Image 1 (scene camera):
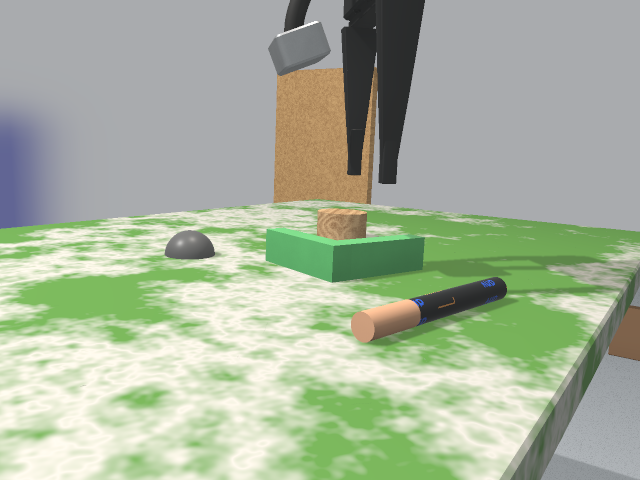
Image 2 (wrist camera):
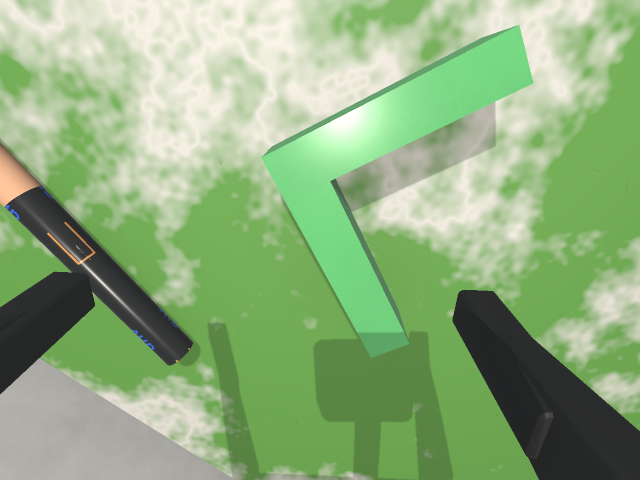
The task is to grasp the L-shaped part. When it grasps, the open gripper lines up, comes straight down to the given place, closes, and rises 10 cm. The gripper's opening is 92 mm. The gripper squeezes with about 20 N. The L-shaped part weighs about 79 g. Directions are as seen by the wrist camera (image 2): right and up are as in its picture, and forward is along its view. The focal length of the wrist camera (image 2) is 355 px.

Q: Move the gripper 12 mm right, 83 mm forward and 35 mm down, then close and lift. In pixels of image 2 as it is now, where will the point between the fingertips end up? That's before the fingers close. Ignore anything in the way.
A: (319, 341)

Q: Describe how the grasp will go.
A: A finger catches its edge, and pushes it aside.

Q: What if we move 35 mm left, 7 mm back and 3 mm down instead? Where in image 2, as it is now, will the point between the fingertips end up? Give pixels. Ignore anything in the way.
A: (118, 317)

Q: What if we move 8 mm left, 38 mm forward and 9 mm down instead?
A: (265, 306)

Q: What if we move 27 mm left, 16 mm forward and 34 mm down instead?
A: (191, 404)

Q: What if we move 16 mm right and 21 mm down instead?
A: (337, 381)
